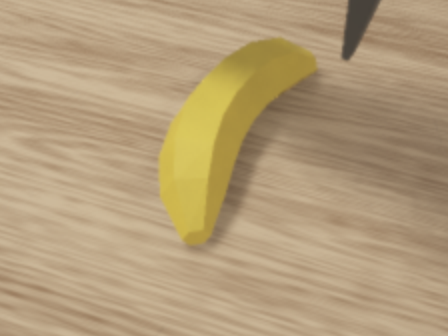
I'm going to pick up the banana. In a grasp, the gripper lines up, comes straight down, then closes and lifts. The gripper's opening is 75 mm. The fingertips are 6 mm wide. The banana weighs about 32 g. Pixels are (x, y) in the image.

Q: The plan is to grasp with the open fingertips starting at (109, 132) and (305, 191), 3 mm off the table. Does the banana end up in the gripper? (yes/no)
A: yes
